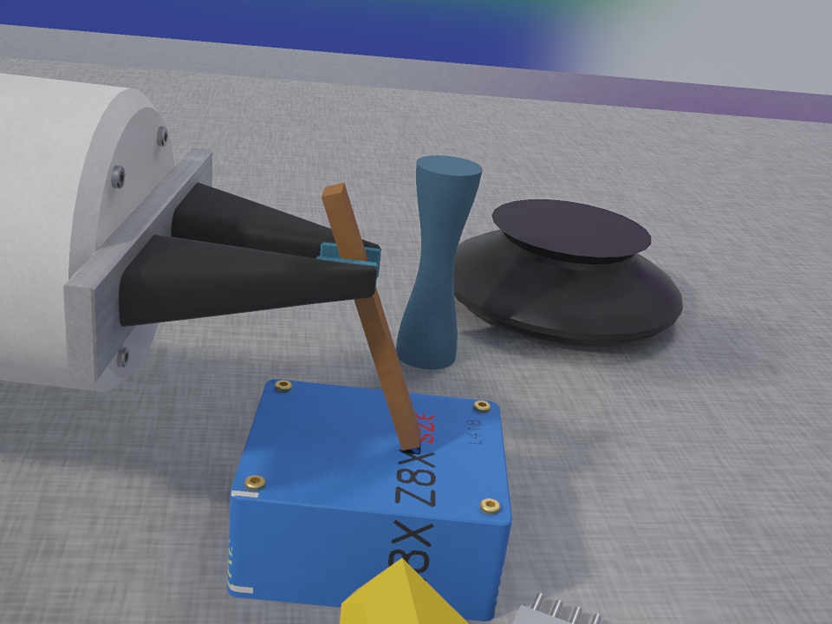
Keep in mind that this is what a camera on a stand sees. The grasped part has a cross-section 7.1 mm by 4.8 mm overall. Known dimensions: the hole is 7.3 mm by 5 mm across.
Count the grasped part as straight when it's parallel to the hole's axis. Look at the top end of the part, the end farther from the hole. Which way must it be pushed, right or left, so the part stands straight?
Right
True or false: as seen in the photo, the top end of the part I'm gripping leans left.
True
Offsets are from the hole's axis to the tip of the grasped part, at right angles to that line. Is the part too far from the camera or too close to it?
Too close to the camera, by 1.3 mm.
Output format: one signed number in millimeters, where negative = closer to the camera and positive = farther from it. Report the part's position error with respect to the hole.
-1.3
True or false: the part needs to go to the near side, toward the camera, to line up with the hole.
False
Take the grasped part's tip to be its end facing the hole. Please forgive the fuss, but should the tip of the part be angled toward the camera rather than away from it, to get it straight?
Yes
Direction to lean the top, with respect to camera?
Away from the camera.
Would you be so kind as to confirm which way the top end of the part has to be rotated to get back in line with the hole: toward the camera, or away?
Away
